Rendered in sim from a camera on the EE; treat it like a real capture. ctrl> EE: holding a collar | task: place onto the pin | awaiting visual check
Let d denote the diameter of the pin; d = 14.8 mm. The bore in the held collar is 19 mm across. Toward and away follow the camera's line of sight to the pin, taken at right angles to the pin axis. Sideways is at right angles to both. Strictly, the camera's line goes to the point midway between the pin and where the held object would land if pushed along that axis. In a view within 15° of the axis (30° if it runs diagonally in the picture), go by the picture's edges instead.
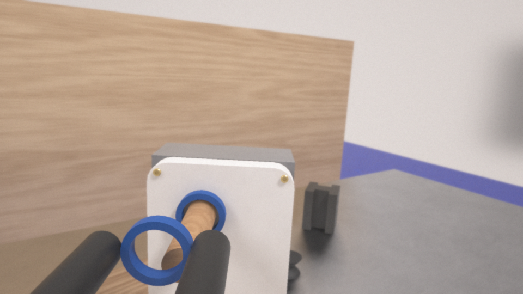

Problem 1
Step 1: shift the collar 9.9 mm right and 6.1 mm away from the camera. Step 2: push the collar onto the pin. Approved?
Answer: Yes. It's already straight, so go ahead.
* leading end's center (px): [160, 246]
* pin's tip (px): [180, 265]
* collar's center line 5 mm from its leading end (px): [156, 253]
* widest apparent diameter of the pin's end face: 39 px
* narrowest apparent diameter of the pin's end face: 35 px
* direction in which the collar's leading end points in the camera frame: [0.00, -0.24, 0.97]
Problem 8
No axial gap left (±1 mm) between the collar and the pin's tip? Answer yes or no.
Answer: no
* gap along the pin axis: 3.5 mm
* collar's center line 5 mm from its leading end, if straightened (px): [156, 253]
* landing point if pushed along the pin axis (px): [162, 242]
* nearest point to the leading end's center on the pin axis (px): [178, 270]
